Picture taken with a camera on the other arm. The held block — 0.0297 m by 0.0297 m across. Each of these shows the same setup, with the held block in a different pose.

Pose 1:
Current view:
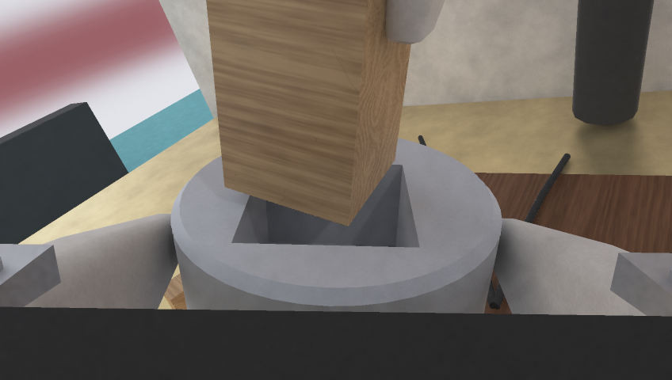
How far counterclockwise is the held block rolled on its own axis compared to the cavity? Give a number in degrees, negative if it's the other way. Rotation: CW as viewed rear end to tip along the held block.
-22
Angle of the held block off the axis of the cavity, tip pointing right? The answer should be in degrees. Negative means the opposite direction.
-2
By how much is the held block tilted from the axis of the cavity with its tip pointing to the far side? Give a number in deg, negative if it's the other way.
5

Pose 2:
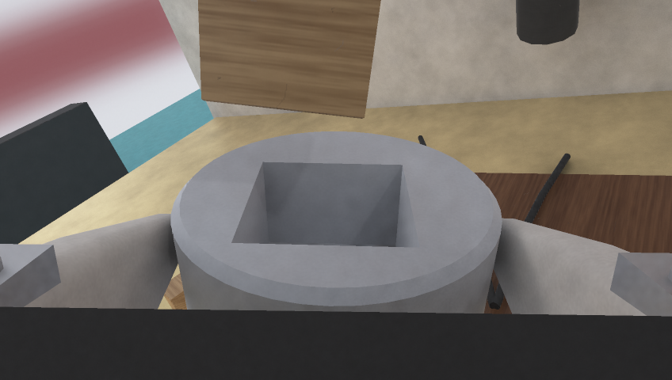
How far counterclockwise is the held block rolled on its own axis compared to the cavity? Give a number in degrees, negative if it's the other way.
-1
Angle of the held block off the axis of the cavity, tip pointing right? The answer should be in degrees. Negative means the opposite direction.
-6

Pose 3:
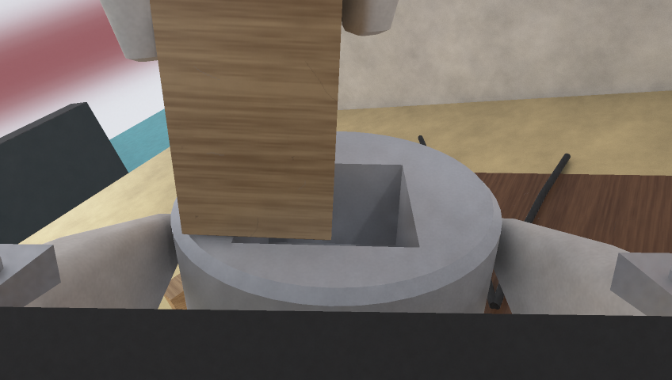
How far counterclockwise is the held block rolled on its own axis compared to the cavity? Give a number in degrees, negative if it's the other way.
1
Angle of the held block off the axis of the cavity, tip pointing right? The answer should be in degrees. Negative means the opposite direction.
-2
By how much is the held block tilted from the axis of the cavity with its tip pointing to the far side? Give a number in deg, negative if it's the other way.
0

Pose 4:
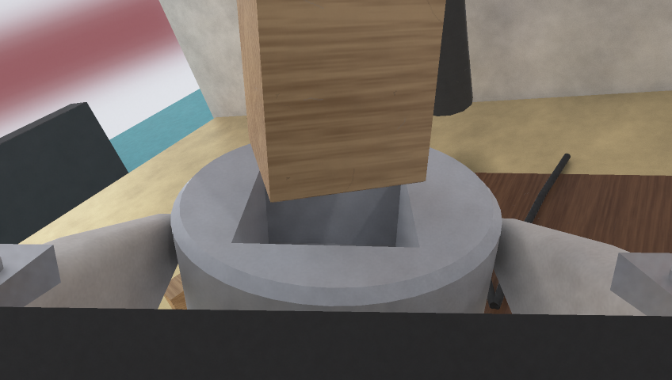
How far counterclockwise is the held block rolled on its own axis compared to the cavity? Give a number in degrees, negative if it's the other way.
18
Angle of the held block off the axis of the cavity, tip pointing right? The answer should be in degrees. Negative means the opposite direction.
0
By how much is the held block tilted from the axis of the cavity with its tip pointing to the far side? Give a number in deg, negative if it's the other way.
0

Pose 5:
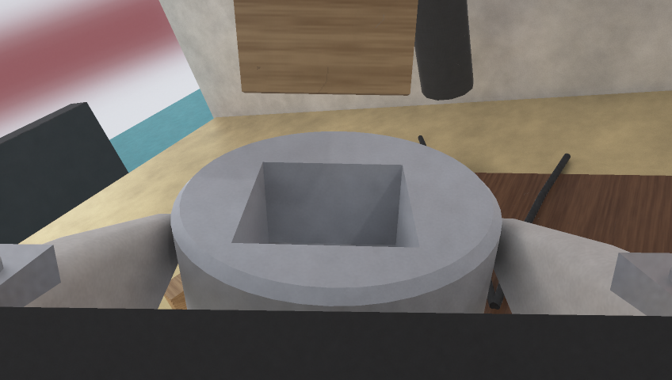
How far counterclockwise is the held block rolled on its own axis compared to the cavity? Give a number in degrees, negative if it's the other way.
0
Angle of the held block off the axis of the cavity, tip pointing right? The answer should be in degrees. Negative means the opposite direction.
0
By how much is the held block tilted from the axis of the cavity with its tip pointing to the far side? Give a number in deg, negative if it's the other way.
0

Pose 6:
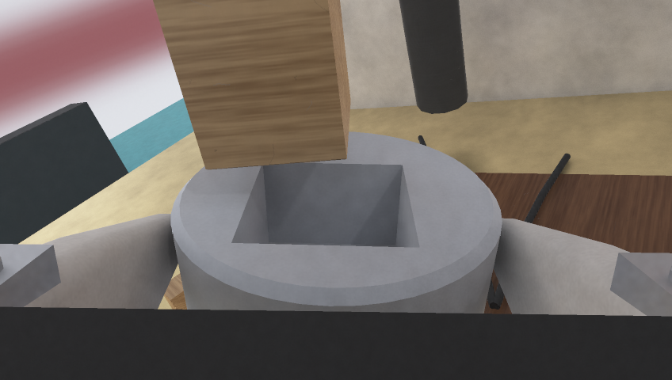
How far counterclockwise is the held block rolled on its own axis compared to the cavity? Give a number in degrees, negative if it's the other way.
-1
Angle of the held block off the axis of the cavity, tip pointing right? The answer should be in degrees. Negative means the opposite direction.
7
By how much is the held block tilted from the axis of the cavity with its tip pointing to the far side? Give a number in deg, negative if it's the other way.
4

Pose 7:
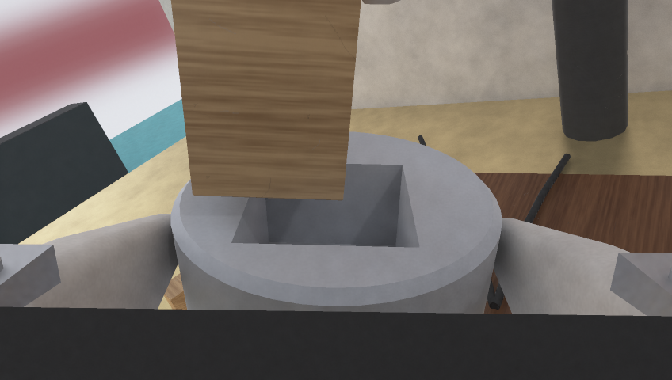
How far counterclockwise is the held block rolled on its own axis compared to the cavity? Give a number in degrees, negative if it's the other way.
4
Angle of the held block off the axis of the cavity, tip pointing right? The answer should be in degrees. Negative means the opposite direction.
-3
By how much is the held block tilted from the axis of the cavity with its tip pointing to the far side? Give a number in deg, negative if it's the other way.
3

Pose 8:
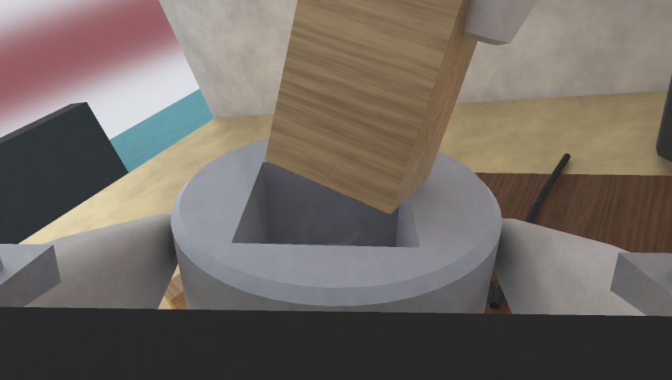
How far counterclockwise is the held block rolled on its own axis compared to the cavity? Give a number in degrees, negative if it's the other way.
-25
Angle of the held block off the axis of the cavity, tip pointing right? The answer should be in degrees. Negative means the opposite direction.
-14
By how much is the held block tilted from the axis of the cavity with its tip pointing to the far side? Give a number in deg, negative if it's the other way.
-5
